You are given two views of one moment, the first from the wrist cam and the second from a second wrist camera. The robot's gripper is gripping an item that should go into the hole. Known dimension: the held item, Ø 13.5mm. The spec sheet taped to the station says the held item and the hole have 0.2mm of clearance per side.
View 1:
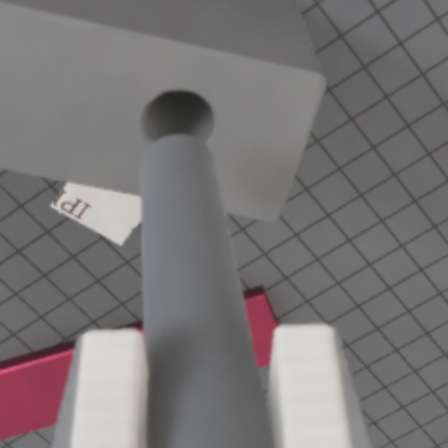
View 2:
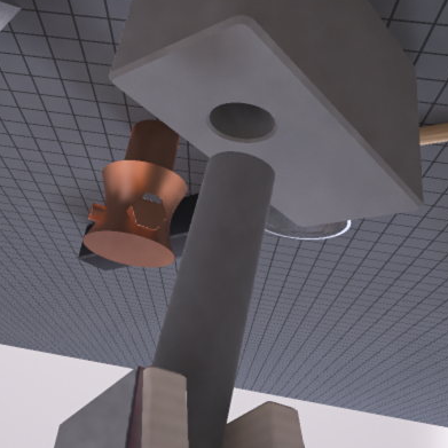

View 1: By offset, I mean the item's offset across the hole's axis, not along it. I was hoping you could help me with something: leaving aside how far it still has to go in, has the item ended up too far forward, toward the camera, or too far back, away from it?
back
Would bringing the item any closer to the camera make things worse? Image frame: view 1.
No
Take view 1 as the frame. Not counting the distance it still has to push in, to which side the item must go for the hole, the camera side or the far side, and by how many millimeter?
To the camera side, 2.1 mm.
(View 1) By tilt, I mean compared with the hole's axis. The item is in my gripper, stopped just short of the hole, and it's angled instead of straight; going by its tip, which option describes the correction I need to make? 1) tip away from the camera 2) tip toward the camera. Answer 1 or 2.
2
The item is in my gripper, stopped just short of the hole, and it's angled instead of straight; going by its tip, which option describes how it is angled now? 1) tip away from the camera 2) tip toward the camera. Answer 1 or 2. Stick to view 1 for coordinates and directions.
1
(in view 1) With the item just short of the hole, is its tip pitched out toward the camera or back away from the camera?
Back away from the camera
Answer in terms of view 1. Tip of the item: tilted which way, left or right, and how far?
5° to the left
